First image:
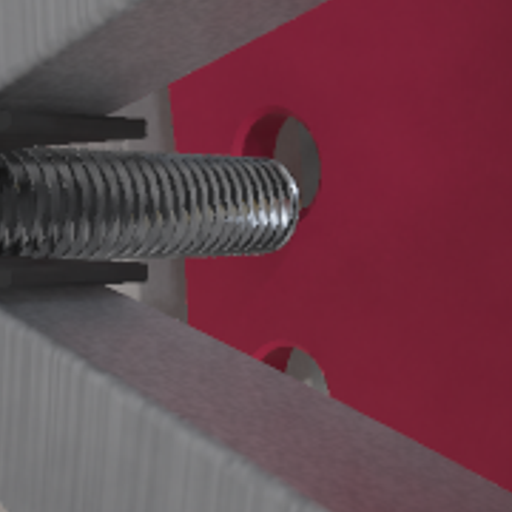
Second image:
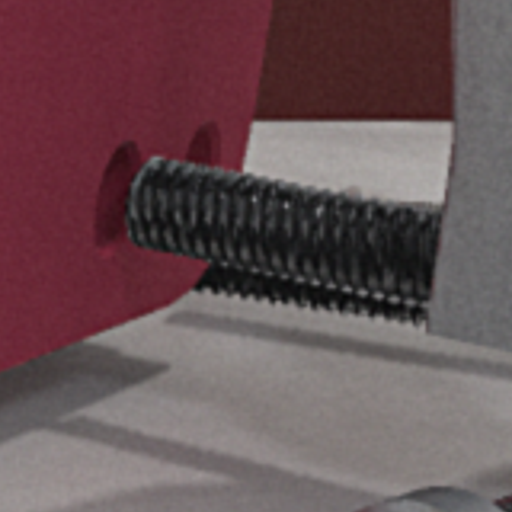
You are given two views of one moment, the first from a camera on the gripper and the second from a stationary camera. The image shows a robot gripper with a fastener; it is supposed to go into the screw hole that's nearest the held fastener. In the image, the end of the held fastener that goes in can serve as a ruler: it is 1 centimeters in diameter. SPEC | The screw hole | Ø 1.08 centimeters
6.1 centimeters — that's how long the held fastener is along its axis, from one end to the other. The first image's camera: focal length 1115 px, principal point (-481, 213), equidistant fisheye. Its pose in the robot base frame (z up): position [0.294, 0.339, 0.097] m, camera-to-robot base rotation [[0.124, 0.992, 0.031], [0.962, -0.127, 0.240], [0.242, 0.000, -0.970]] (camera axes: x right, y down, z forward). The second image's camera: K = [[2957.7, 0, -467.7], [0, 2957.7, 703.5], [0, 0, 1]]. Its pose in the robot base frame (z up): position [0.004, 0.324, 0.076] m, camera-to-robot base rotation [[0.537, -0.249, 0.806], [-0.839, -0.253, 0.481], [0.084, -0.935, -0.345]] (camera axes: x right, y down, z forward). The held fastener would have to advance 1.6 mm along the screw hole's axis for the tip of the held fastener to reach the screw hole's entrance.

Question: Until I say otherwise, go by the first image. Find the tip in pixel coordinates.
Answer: (266, 206)
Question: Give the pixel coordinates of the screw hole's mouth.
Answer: (275, 166)
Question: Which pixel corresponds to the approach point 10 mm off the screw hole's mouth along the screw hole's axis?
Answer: (216, 177)
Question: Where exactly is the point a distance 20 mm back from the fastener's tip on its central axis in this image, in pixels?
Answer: (139, 205)
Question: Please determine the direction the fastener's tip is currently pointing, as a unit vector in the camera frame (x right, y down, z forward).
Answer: [0.97, 0.00, 0.25]
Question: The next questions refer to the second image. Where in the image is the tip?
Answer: (145, 201)
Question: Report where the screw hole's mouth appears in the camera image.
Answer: (117, 199)
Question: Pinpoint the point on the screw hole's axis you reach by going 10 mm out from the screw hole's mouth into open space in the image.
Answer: (207, 215)
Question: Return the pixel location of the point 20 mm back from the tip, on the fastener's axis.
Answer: (318, 236)
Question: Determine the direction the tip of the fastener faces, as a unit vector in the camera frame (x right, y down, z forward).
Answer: [-0.76, -0.28, 0.58]
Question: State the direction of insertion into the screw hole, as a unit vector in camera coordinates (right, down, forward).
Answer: [-0.84, -0.25, 0.48]
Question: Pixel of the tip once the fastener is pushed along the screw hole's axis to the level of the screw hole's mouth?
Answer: (130, 198)
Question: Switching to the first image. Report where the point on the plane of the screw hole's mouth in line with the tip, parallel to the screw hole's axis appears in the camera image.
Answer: (275, 204)
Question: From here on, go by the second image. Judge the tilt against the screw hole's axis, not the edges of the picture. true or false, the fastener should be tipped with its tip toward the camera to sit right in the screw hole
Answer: true
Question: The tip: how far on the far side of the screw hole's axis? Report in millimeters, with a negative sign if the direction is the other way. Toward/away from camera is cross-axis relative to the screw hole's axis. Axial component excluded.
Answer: 3.8
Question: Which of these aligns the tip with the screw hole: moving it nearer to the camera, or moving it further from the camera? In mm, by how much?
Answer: 3.8 mm nearer
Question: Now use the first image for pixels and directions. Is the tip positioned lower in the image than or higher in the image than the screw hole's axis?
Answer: Lower
